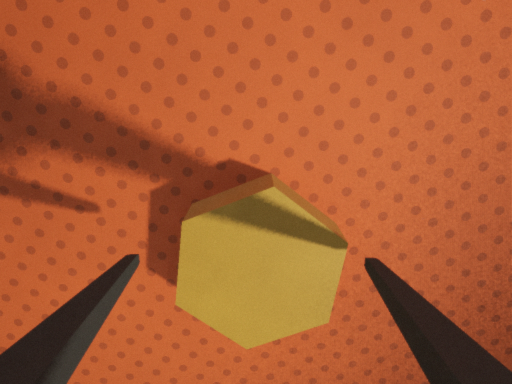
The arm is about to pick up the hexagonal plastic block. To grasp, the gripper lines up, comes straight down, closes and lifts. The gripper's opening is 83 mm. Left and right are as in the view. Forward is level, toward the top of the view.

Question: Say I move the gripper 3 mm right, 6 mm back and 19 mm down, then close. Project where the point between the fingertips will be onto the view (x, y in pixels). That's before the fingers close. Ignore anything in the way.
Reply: [258, 249]

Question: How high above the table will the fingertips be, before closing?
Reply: 10 mm

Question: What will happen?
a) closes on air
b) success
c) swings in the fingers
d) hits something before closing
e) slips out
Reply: b

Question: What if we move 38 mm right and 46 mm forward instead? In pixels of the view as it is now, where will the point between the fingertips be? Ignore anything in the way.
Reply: [366, 135]

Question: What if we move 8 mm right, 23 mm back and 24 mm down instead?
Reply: [271, 278]

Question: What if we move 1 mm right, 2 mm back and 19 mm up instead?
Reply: [253, 296]
